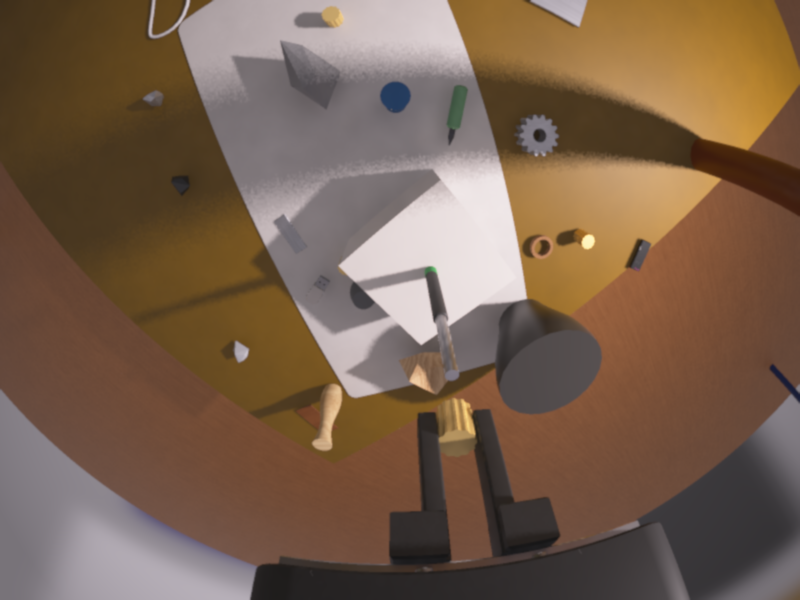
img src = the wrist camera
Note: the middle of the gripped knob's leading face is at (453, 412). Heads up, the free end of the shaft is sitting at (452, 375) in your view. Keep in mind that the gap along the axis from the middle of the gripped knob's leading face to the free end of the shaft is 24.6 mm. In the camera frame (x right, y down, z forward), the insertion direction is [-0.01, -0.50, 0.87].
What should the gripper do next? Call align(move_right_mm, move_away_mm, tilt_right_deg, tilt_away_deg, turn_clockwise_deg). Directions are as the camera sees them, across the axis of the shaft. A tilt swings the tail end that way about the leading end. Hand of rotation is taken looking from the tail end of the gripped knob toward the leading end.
align(2.4, 0.4, 2, 10, 0)
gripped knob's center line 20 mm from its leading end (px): (457, 443)
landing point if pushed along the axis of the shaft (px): (447, 375)
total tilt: 10 degrees
